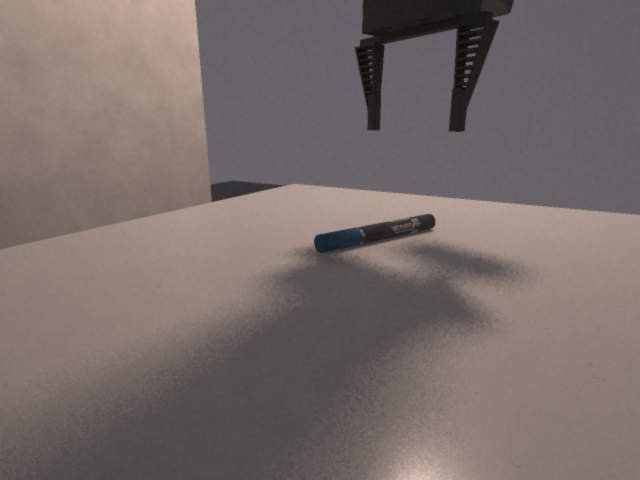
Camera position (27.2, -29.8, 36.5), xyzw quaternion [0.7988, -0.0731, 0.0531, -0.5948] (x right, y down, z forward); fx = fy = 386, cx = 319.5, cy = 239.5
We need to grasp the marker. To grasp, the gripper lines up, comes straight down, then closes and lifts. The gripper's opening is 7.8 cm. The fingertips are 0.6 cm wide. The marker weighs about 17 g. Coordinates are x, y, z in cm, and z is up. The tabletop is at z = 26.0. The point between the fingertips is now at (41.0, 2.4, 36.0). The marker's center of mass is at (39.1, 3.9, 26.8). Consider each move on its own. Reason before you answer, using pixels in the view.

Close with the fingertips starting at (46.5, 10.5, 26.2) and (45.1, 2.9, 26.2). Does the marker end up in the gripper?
Open fingertips: (421, 218) and (442, 237)
Their height above the table: 0.2 cm
Way in: clear.
The fingers overlap it by 1.4 cm from their tips.
They only catch its edge, so the first finger pushes it aside.
Answer: No.

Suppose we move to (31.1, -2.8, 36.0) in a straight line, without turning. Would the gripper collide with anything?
Path of the gripper's tip: (410, 130) to (305, 132)
Height above the table: 10.0 cm to 10.0 cm
Nothing is in the way.
Answer: No.

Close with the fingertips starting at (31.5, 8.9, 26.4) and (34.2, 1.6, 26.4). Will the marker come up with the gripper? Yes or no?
Open fingertips: (293, 226) and (334, 245)
Their height above the table: 0.4 cm
Way in: a finger hits the marker at (331, 233).
Answer: No

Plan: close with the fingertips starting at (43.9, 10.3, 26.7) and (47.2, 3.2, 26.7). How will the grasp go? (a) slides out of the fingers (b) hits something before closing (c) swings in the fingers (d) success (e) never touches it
Open fingertips: (401, 215) and (461, 230)
Their height above the table: 0.7 cm
Way in: clear.
The fingers overlap it by 0.9 cm from their tips.
Width at the pads: 1.5 cm
Once gripped, the pads press on it head-on.
Weight: about 17 g
Center of mass: (379, 231), 7.0 cm horizontally from the middle of where it's gripped
The pads can hold that.
Answer: d

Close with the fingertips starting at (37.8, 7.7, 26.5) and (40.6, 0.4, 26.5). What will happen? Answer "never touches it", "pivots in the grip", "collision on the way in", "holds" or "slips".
Open fingertips: (354, 225) and (408, 244)
Their height above the table: 0.5 cm
Way in: clear.
The fingers overlap it by 1.1 cm from their tips.
Width at the pads: 1.5 cm
Once gripped, the pads press on it head-on.
Weight: about 17 g
Center of mass: (379, 231), 0.1 cm horizontally from the middle of where it's gripped
The pads can hold that.
Answer: holds

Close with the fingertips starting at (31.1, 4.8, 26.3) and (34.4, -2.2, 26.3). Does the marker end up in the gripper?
Open fingertips: (294, 238) and (347, 261)
Their height above the table: 0.3 cm
Way in: clear.
The fingers overlap it by 1.3 cm from their tips.
Width at the pads: 1.6 cm
Once gripped, the pads press on it head-on.
Weight: about 17 g
Center of mass: (379, 231), 6.9 cm horizontally from the middle of where it's gripped
The pads can hold that.
Answer: Yes.

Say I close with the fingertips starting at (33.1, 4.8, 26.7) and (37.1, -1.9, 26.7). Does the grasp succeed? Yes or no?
Open fingertips: (314, 233) and (378, 253)
Their height above the table: 0.7 cm
Way in: clear.
The fingers overlap it by 1.0 cm from their tips.
Width at the pads: 1.6 cm
Once gripped, the pads press on it head-on.
Weight: about 17 g
Center of mass: (379, 231), 4.8 cm horizontally from the middle of where it's gripped
The pads can hold that.
Answer: Yes

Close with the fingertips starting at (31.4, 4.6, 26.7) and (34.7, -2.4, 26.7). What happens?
Open fingertips: (297, 234) and (351, 256)
Their height above the table: 0.7 cm
Way in: clear.
The fingers overlap it by 0.9 cm from their tips.
Width at the pads: 1.5 cm
Once gripped, the pads press on it head-on.
Weight: about 17 g
Center of mass: (379, 231), 6.8 cm horizontally from the middle of where it's gripped
The pads can hold that.
Answer: It's held firmly, and lifts cleanly.
